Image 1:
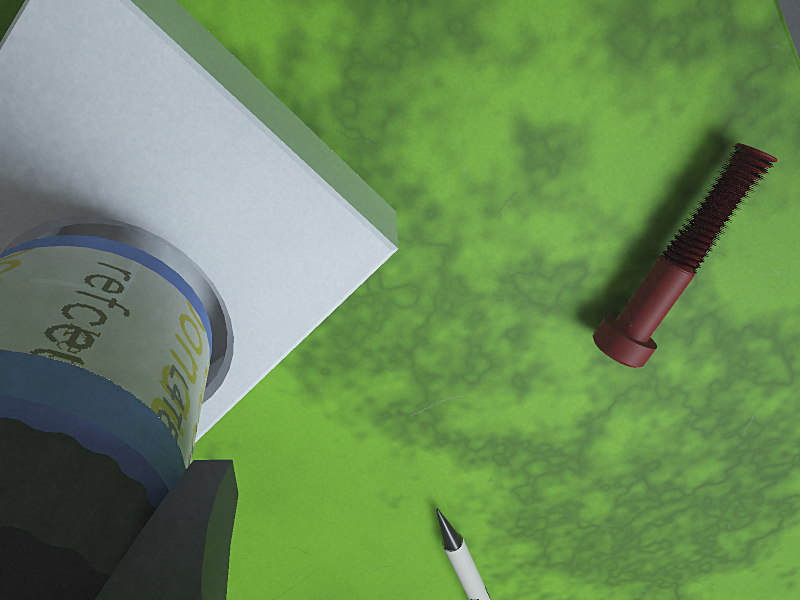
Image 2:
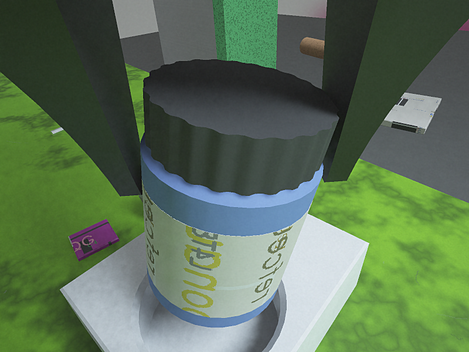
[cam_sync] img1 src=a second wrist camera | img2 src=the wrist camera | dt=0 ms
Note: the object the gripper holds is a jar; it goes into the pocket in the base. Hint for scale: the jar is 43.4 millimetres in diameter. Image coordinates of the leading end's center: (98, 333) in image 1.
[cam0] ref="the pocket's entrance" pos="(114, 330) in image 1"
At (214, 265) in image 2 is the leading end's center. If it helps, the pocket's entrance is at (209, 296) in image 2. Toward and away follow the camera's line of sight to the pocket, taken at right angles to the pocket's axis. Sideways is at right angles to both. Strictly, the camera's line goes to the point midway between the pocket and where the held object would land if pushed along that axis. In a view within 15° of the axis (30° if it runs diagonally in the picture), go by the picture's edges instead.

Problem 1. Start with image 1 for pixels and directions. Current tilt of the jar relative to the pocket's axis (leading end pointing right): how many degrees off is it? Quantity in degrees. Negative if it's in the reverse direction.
-9
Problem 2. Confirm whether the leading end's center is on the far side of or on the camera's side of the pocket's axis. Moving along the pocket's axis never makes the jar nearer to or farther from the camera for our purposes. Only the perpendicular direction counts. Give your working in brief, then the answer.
Image 1: leading end at (98, 333), pocket at (114, 330)
Image 2: leading end at (214, 265), pocket at (209, 296)
Let g be the gap along the axis, d the offset away from image 1's camera, and s the offset to the right in image 1
s ≈ -1.8 mm
In image 1 it looks 2.3 mm out along the axis: 0.64 g + 0.77 d + 0.01 s = 2.3
In image 2 it looks 9.1 mm out along the axis: 0.55 g - 0.45 d - 0.71 s = 9.1
Solving: g = 9.9 mm, d = -5.2 mm
Final answer: Camera's side
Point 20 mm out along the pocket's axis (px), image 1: (63, 383)
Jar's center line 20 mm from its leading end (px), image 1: (63, 396)
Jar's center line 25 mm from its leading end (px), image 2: (223, 211)
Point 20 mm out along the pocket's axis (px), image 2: (202, 257)
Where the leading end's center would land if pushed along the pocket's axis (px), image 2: (217, 283)
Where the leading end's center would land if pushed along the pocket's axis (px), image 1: (121, 310)
